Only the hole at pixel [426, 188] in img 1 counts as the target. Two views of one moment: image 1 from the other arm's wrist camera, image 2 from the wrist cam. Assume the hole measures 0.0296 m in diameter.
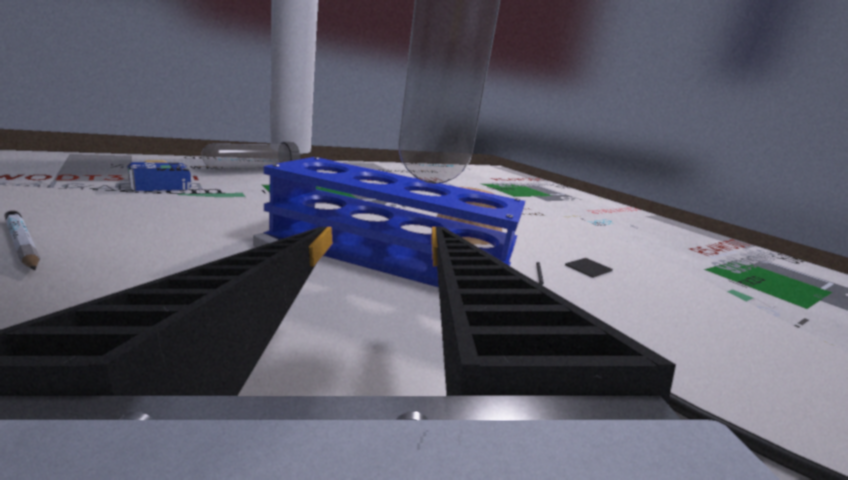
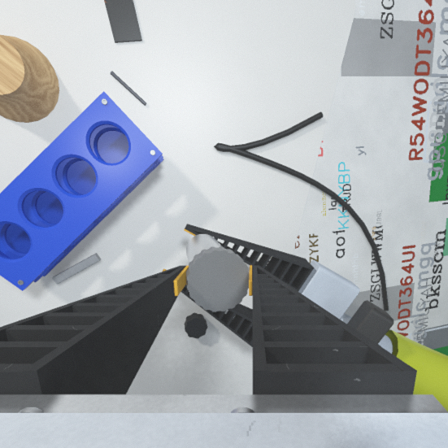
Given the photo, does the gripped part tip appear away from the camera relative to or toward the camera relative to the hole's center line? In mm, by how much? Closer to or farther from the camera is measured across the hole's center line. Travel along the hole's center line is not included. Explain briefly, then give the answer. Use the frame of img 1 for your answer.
Img 1: leading end at (430, 182), hole at (426, 188)
Img 2: leading end at (201, 247), hole at (75, 176)
Let g be the gap along the axis, d the offset away from img 1's camera, and s the offset to the right in img 1
s ≈ 1.6 mm
In img 1 it looks 2.7 mm out along the axis: 0.98 g + 0.22 d = 2.7
In img 2 it looks -93.1 mm out along the axis: 0.26 g + 0.89 d - 0.37 s = -93.1
Solving: g = 27.9 mm, d = -112.1 mm
Answer: Toward, 112.1 mm

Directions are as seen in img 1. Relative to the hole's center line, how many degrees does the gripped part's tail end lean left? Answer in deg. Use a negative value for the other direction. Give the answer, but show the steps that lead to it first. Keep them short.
Leading end at (430, 182)
50 mm back along its center line: (452, 33)
If it were straight, that would be at (452, 33)
The difference has a component of 0.0 px right
At about 3.04 px/mm, that's 0.0 / 3.04 = 0.0 mm
Its tail end leans asin(0.0 / 50) = 0° that way
Answer: 0
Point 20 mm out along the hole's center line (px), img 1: (430, 158)
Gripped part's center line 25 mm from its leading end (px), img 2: (204, 253)
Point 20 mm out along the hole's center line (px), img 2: (67, 175)
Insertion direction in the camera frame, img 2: [-0.25, -0.26, 0.93]
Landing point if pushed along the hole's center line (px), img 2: (198, 242)
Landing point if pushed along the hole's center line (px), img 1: (420, 250)

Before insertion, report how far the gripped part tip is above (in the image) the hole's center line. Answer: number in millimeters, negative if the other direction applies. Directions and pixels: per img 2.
-57.6

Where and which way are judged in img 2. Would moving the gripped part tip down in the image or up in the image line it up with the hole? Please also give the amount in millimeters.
Up, 57.6 mm

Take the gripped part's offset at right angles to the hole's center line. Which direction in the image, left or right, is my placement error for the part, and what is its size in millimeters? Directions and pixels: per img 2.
Right, 95.8 mm

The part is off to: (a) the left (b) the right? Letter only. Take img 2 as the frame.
b
